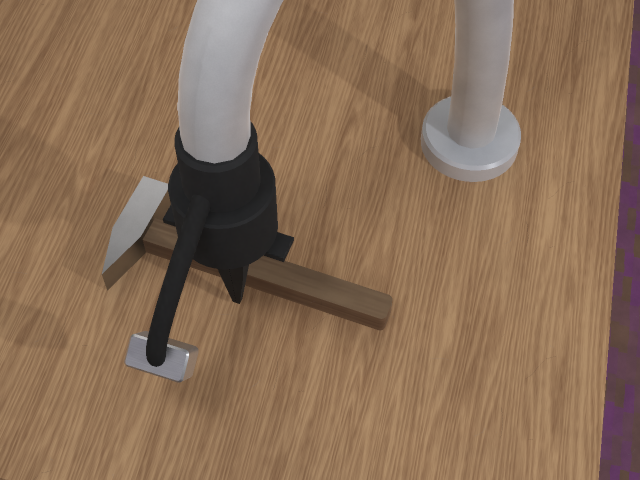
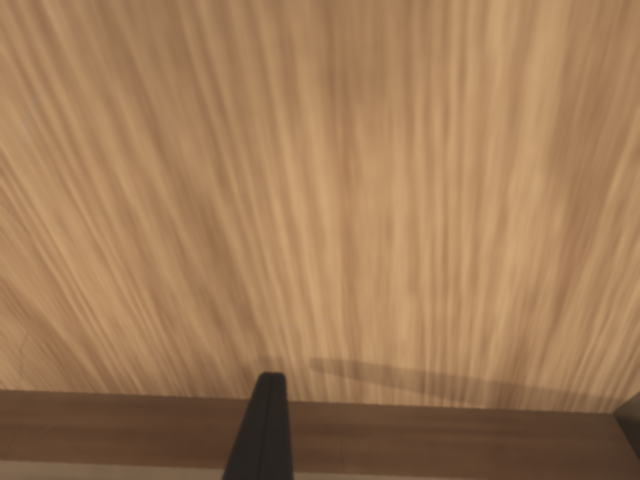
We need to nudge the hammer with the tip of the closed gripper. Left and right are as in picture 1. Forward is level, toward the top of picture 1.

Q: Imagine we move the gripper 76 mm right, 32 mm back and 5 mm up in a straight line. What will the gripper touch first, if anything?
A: Nothing
